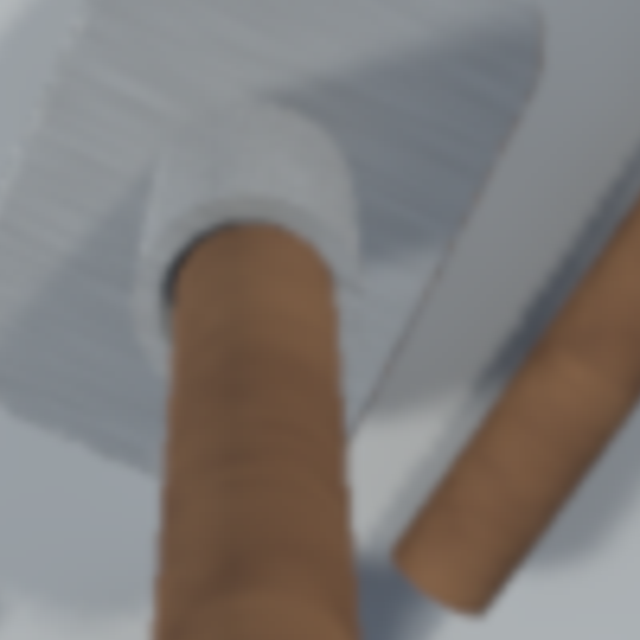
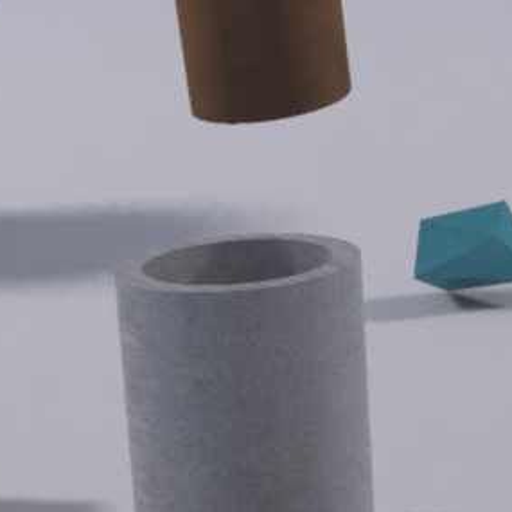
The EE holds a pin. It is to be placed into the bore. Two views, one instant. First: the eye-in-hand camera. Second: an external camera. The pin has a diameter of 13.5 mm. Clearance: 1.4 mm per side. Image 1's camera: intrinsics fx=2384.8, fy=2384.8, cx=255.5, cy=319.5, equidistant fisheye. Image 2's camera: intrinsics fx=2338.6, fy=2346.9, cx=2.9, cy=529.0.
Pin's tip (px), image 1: (255, 297)
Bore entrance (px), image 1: (248, 306)
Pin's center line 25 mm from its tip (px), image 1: (255, 439)
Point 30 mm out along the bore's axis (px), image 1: (244, 428)
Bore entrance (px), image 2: (236, 261)
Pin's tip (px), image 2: (270, 99)
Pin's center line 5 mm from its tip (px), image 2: (263, 40)
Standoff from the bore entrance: 12.8 mm
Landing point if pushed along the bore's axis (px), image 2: (280, 248)
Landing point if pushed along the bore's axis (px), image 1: (257, 253)
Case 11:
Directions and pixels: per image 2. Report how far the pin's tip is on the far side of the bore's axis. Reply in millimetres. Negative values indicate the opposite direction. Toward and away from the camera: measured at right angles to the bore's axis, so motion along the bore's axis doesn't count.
3.4
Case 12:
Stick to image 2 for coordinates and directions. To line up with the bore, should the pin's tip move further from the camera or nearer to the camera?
Nearer
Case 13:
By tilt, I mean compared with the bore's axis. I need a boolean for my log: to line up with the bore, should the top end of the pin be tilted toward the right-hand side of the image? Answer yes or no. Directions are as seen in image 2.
yes
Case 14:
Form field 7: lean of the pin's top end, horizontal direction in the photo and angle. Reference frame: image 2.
Left, 4°
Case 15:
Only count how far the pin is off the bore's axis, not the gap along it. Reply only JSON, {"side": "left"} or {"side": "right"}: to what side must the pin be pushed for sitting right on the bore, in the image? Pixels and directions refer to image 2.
{"side": "left"}
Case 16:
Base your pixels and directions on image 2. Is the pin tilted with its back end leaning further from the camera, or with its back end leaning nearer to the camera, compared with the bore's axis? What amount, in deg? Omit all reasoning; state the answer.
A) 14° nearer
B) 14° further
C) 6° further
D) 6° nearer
D
